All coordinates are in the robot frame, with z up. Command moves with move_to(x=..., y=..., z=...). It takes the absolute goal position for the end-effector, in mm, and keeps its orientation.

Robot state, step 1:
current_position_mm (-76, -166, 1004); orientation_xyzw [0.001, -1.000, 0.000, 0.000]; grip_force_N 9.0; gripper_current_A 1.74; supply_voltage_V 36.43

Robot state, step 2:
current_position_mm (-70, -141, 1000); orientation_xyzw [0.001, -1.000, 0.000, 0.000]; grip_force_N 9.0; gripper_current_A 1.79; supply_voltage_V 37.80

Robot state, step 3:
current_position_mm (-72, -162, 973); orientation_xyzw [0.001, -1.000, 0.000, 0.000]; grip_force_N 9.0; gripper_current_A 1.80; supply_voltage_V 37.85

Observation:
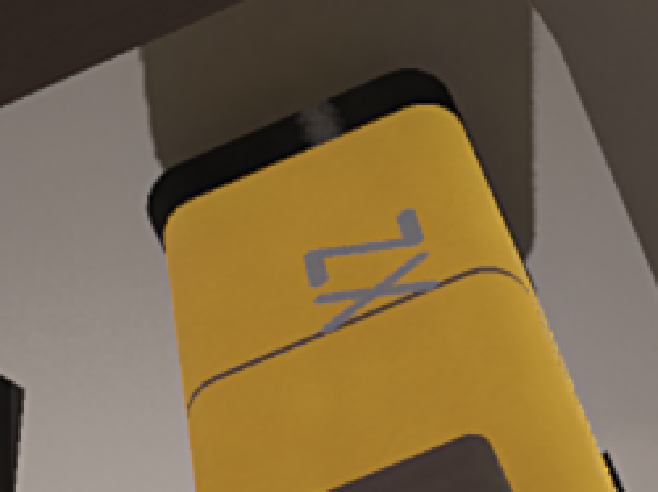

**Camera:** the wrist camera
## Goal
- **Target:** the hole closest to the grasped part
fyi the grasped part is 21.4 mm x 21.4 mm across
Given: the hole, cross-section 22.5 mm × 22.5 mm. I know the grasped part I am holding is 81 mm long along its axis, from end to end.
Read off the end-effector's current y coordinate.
-162 mm
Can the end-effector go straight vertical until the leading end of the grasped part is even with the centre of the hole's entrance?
move_to(x=-72, y=-162, z=969)
